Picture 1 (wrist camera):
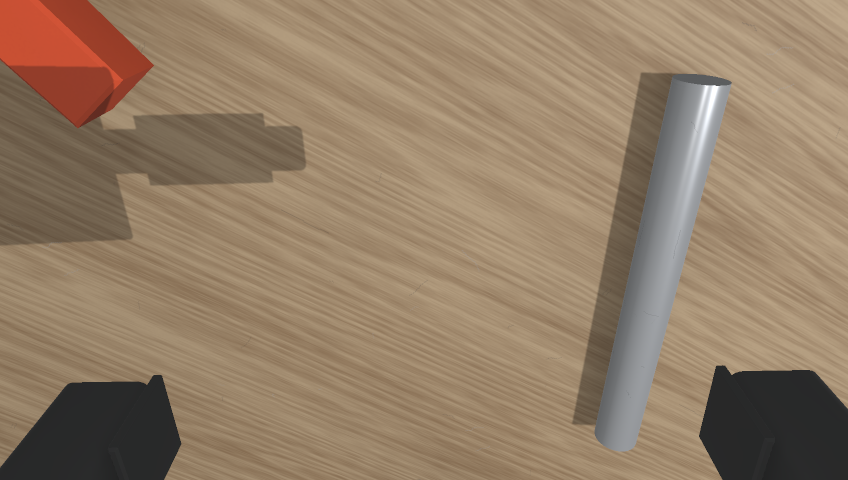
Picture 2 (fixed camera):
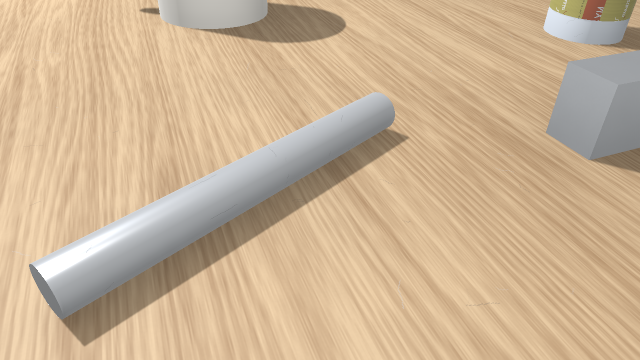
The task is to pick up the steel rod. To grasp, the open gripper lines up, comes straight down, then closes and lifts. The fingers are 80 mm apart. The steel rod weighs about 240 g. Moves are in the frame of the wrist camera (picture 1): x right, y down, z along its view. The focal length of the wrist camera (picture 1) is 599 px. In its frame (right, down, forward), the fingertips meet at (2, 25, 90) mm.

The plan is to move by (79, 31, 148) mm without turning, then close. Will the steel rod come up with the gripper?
Yes.

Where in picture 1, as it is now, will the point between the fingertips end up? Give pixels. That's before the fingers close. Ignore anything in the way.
(628, 381)

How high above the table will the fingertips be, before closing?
5 mm

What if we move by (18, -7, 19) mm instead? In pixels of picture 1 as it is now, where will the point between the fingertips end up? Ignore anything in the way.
(534, 337)

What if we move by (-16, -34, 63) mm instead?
(371, 204)

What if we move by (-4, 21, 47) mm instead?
(416, 442)

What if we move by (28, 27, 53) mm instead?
(552, 459)

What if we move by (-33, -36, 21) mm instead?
(254, 180)

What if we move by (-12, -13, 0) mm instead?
(360, 320)
